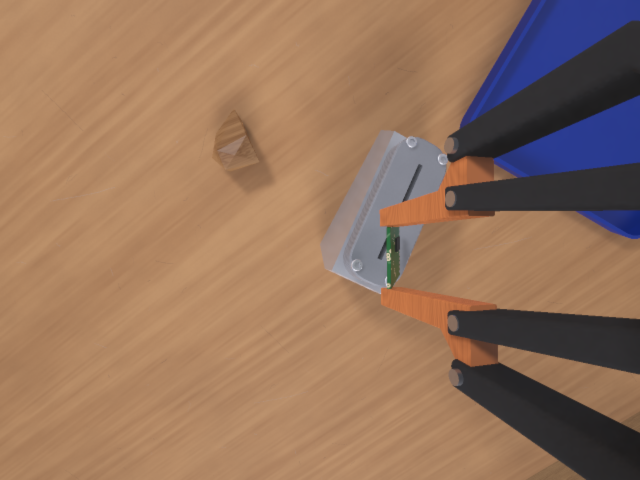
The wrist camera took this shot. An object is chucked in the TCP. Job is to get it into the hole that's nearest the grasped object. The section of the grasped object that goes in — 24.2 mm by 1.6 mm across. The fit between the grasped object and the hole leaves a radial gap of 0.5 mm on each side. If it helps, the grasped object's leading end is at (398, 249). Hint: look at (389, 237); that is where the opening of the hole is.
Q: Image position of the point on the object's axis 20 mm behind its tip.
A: (394, 253)

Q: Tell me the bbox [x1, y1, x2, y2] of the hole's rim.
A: [377, 214, 400, 260]

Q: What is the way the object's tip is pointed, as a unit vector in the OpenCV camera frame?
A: [0.28, -0.06, 0.96]

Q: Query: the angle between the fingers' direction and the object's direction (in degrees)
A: 34

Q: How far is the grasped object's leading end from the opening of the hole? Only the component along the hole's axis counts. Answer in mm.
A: 10.4 mm

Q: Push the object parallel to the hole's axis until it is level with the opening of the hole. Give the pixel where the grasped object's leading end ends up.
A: (389, 249)

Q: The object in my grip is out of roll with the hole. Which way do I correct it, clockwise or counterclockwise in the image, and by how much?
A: Clockwise, by 26°.

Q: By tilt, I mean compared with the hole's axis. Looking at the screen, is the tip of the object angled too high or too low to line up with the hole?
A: Too high

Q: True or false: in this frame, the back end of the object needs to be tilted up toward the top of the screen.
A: True

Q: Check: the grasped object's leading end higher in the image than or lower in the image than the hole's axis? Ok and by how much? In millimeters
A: 6.5 mm lower

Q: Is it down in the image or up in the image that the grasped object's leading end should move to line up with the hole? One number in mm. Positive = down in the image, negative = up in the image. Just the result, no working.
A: -6.5

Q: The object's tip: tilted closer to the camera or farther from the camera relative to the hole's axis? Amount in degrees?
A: 28° farther
